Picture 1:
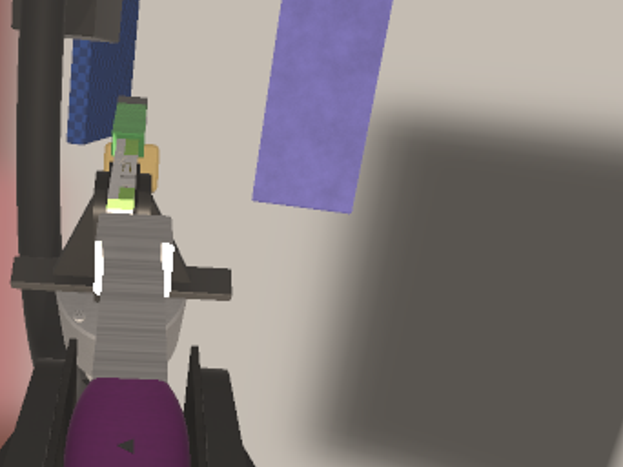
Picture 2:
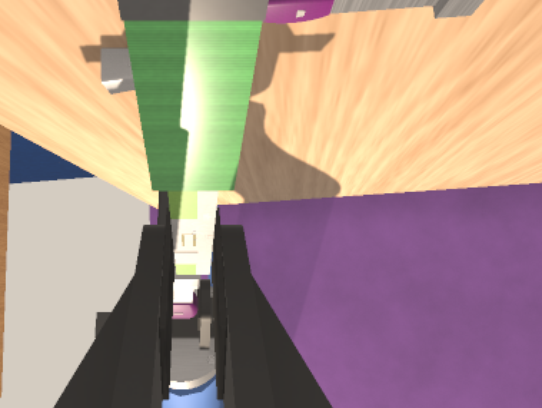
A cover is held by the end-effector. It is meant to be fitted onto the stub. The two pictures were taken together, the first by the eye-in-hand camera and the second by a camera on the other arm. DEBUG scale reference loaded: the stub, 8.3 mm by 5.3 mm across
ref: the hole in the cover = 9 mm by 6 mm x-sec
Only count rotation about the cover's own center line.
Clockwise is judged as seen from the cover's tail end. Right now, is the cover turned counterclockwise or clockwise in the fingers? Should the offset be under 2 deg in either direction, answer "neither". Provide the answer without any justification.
neither
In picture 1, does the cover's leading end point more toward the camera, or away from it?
away
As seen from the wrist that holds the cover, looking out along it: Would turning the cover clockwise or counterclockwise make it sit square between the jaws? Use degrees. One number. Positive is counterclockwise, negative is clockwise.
0.0
